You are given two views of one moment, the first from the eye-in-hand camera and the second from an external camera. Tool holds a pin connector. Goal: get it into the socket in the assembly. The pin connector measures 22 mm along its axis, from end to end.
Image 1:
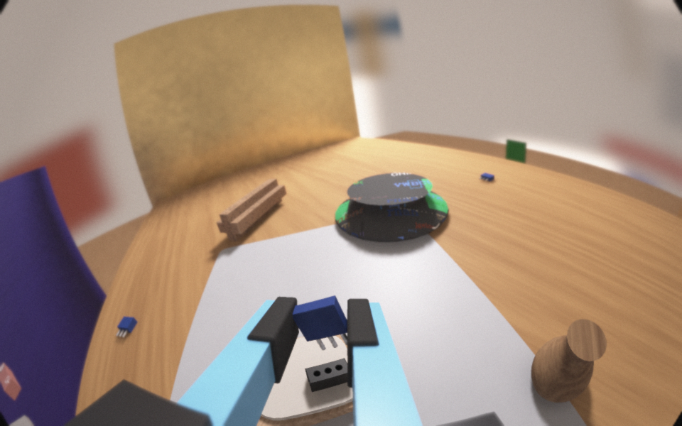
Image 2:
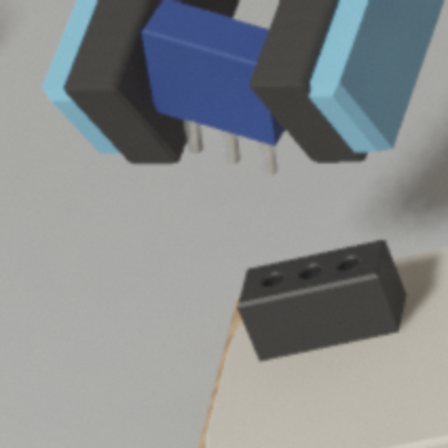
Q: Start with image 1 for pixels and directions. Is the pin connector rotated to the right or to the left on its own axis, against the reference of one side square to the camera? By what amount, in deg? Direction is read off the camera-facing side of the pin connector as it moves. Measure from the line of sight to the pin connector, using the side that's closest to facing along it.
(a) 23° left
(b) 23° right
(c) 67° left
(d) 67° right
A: a

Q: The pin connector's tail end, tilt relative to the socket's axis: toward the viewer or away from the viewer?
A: Away

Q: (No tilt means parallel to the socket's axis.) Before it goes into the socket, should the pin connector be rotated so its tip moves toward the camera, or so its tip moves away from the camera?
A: It should be rotated so its tip moves away from the camera.

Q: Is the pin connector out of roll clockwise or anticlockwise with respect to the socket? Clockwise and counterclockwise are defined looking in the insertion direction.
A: Clockwise

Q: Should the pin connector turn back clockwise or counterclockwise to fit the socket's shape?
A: counterclockwise

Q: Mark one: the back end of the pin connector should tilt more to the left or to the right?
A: right
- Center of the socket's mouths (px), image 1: [328, 370]
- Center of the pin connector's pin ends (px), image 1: [335, 346]
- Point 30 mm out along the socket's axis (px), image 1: [324, 329]
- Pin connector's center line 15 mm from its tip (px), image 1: [320, 319]
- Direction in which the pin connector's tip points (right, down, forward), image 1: [0.35, 0.91, 0.22]
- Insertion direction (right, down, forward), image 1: [0.01, 0.92, 0.39]
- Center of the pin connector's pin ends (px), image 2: [232, 158]
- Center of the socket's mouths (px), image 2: [310, 271]
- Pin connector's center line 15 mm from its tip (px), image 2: [220, 72]
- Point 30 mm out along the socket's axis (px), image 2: [228, 68]
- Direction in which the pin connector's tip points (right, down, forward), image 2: [0.01, 0.59, 0.81]
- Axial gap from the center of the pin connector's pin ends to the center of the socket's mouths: 17.9 mm
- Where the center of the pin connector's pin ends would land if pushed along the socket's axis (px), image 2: [281, 276]
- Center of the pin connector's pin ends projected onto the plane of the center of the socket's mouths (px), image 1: [336, 368]

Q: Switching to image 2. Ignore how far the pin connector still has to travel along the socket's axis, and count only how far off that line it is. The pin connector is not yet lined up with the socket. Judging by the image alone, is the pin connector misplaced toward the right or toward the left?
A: Toward the left

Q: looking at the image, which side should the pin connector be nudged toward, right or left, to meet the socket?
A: right

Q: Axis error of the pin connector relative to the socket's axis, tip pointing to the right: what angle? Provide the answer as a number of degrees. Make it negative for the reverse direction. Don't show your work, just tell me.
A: -10
